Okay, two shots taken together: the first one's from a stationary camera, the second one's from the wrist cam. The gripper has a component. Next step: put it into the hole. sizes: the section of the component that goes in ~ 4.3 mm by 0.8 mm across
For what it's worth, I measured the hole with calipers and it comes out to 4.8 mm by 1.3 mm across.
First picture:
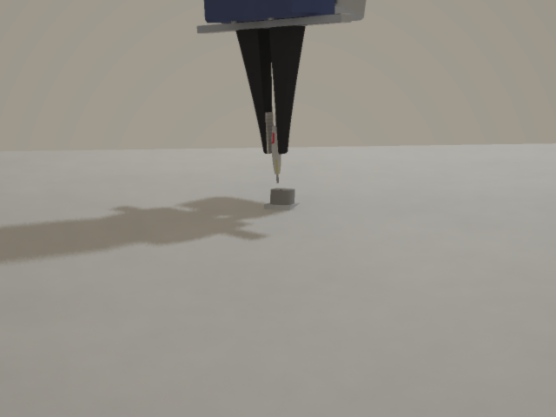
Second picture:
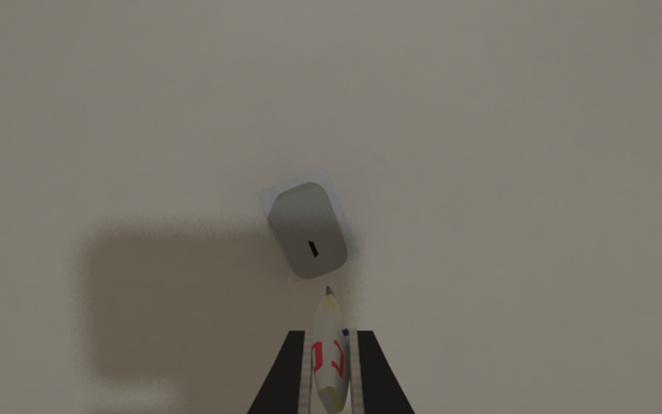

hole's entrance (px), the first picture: (281, 189)
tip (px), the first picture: (277, 183)
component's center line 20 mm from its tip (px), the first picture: (276, 156)
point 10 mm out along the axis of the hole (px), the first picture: (281, 176)
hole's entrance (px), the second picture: (313, 248)
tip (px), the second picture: (331, 292)
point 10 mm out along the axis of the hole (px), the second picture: (313, 259)
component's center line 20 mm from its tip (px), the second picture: (331, 332)
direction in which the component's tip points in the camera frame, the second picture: [0.00, -0.28, 0.96]
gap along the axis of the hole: 5.6 mm
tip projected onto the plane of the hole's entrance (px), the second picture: (330, 285)
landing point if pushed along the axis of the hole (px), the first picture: (277, 190)
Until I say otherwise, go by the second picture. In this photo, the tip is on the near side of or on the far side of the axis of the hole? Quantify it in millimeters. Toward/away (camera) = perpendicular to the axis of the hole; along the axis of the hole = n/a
9.9 mm to the far side
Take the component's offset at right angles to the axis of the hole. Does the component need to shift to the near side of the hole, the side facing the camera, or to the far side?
near
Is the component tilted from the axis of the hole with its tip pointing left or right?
right
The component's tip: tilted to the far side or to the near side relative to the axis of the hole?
near side
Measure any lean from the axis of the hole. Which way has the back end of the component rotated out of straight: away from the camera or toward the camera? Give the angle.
Away from the camera, 5°
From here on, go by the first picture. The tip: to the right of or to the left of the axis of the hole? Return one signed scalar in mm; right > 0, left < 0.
-2.6
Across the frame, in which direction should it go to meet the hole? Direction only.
right
